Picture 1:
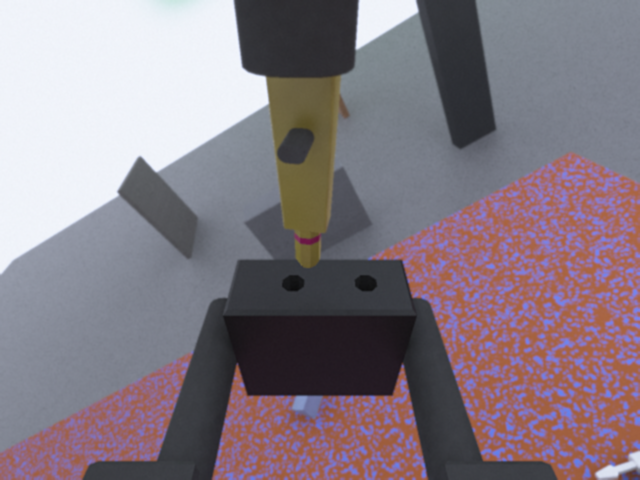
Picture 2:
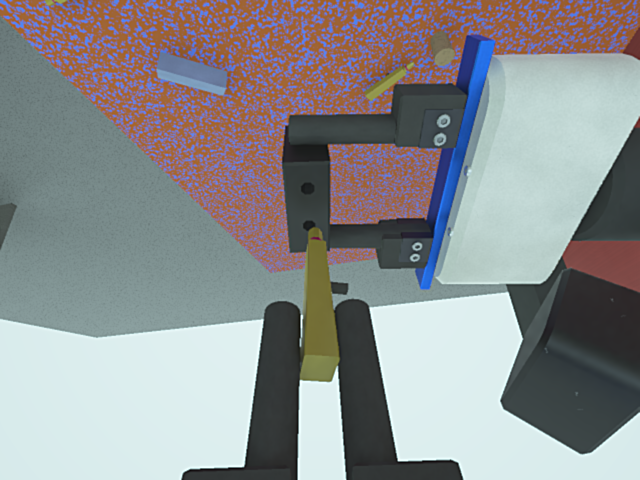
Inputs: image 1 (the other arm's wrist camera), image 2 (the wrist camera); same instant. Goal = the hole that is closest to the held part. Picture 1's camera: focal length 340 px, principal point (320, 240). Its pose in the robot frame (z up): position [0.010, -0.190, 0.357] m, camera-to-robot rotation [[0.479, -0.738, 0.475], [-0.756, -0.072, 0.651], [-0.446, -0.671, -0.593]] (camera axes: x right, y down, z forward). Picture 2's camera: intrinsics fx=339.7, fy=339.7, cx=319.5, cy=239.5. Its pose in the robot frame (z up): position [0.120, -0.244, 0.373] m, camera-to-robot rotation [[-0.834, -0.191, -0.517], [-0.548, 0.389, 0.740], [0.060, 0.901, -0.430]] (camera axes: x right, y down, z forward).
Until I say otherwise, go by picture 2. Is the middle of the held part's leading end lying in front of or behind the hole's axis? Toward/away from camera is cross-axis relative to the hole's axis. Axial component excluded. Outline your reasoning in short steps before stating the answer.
Picture 2: leading end at (315, 230), hole at (309, 225)
Picture 1: leading end at (308, 262), hole at (293, 283)
Let g be the gap along the axis, d the offset away from picture 2's camera, and s the offset to the right in picture 2
s ≈ 2.6 mm
In picture 2 it looks 2.4 mm out along the axis: 0.58 g + 0.81 d - 0.01 s = 2.4
In picture 1 it looks 4.2 mm across the axis (right is positive): -0.99 d - 0.1 s = 4.2
Solving: g = 10.5 mm, d = -4.5 mm
=> In front
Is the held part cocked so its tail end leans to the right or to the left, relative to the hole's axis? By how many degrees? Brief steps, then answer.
Leading end at (315, 230)
50 mm back along its center line: (317, 319)
If it were straight, that would be at (320, 320)
The difference has a component of 3.1 px to the left
At about 3.03 px/mm, that's 3.1 / 3.03 = 1.0 mm
Its tail end leans asin(1.0 / 50) = 1° that way, so its leading end points to the right
=> 1 degree left
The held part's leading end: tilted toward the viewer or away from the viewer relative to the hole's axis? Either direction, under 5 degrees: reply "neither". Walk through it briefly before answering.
Leading end at (315, 230)
50 mm back along its center line: (317, 319)
If it were straight, that would be at (320, 320)
The difference has a component of 0.8 px toward the viewer
At about 1.95 px/mm, that's 0.8 / 1.95 = 0.4 mm
Its tail end leans asin(0.4 / 50) = 0° that way
=> neither
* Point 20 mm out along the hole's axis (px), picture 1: (288, 226)
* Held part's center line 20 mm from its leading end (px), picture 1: (307, 194)
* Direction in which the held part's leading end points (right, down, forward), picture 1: [-0.01, 0.77, 0.64]
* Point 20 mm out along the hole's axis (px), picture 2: (310, 252)
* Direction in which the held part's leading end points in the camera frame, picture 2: [-0.03, -0.61, 0.79]
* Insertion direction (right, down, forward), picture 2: [-0.05, -0.61, 0.79]
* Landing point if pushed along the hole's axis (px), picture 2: (314, 217)
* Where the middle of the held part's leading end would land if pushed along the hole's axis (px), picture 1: (309, 290)
